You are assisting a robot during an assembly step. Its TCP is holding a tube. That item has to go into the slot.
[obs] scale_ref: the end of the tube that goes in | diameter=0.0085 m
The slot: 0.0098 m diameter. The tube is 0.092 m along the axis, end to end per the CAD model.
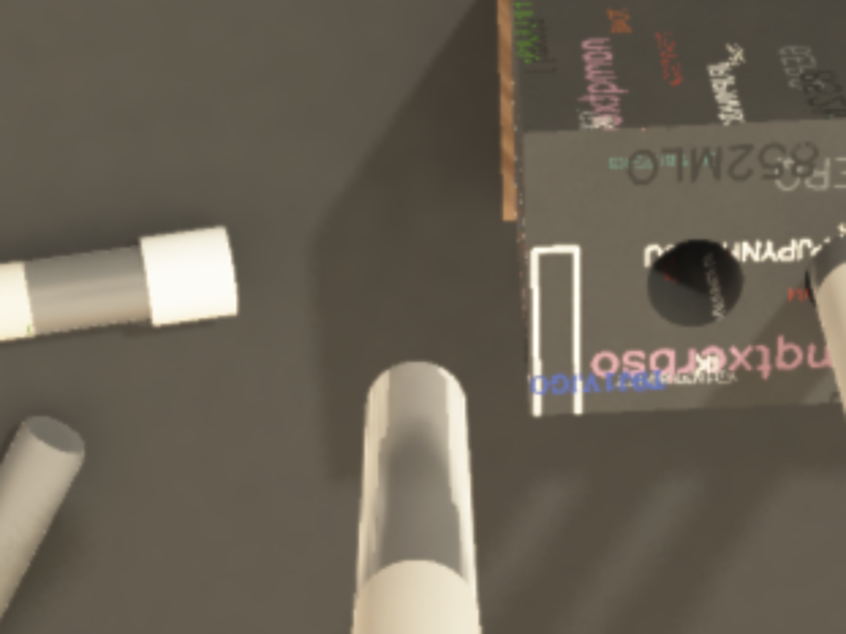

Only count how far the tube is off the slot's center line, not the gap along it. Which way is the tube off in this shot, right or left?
It's off to the left.
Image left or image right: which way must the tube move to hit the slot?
Image right
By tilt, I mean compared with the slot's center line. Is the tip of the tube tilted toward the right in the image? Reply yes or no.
no
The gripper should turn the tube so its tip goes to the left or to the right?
So the tip goes to the right.
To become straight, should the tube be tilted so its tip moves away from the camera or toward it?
It should be tilted so its tip moves toward the camera.
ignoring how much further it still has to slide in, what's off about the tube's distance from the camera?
it's too close
